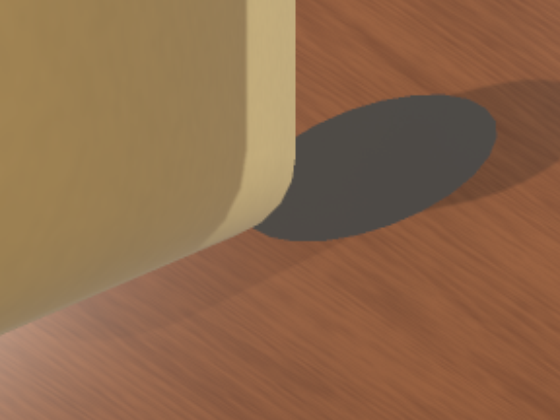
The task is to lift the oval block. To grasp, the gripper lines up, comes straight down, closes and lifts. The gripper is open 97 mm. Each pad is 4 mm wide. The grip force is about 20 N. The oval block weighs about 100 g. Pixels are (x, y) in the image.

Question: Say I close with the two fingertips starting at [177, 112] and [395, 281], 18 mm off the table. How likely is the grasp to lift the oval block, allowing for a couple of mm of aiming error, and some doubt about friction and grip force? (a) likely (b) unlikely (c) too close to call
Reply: c
